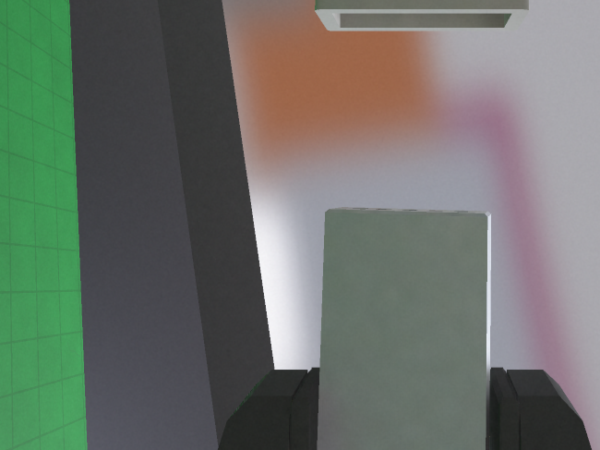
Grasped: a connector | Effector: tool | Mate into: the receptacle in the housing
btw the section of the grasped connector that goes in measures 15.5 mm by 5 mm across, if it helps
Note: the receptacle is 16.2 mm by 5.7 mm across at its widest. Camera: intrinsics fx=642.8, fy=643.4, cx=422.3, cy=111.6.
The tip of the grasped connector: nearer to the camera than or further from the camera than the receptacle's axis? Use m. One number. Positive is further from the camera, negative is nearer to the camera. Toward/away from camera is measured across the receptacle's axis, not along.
0.0038
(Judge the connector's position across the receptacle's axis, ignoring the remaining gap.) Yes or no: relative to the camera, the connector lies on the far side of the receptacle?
Yes
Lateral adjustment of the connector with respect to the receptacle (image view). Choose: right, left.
Right
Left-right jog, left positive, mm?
-1.2 mm
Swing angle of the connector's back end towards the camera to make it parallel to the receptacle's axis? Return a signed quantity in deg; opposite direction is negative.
0
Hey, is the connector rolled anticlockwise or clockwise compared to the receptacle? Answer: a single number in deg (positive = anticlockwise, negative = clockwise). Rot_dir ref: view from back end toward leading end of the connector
10
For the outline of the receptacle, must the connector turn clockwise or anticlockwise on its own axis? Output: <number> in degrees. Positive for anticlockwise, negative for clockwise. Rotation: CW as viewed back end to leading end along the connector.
-10
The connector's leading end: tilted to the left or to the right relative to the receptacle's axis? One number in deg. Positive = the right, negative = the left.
1
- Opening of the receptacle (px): (422, 21)
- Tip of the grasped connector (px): (409, 210)
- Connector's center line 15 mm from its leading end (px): (406, 369)
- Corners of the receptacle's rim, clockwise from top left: (332, 13), (512, 13), (504, 27), (340, 27)
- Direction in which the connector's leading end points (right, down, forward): [0.02, -0.99, 0.10]
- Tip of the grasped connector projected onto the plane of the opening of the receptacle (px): (410, 30)
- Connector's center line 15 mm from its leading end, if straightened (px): (409, 369)
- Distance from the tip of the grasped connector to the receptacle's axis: 0.0039 m
